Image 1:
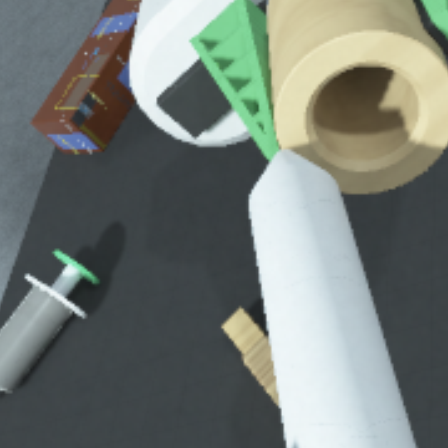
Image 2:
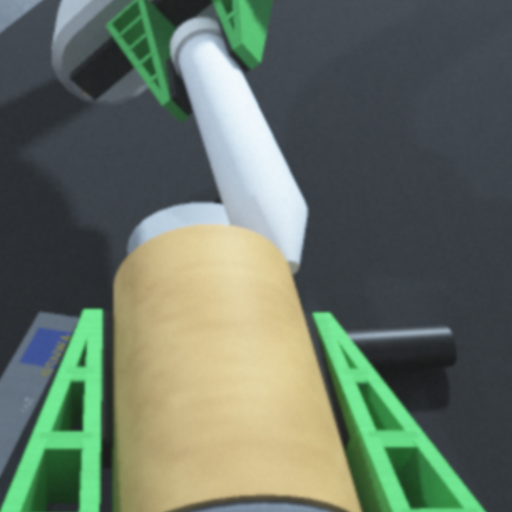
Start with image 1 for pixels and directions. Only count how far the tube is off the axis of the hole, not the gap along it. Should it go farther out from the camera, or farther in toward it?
Farther in toward the camera, 5.6 mm.

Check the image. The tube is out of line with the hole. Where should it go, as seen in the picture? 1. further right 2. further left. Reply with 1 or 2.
1

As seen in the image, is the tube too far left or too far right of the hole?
Too far left

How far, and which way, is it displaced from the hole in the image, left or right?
17.7 mm left

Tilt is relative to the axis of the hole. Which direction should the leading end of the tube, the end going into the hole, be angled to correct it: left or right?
right

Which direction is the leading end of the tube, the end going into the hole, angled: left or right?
left

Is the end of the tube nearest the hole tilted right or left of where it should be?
left
